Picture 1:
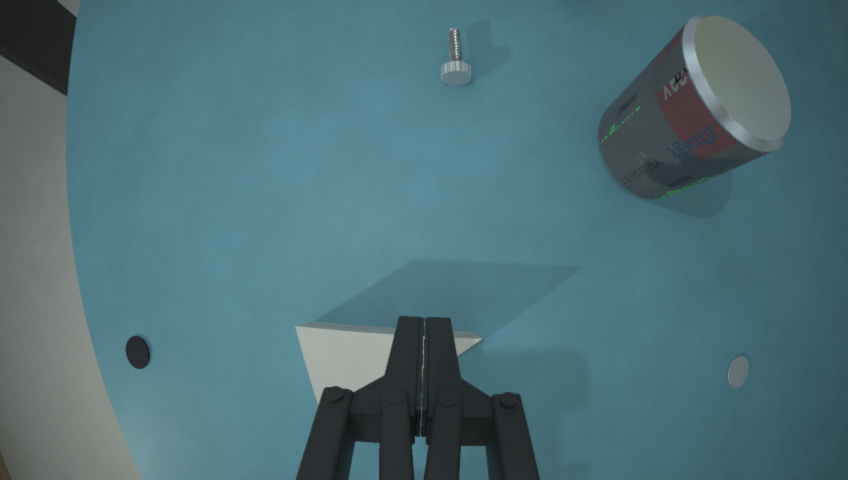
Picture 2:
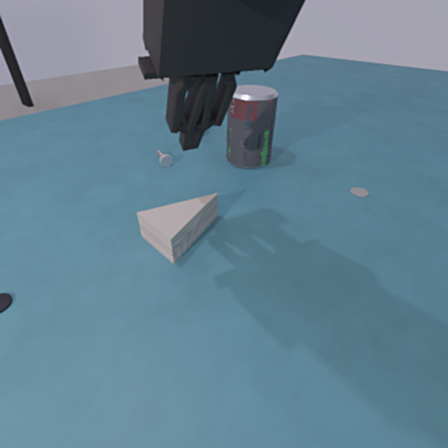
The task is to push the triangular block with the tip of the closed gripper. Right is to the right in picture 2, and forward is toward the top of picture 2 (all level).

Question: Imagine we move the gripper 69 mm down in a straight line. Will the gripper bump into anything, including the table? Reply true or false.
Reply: true
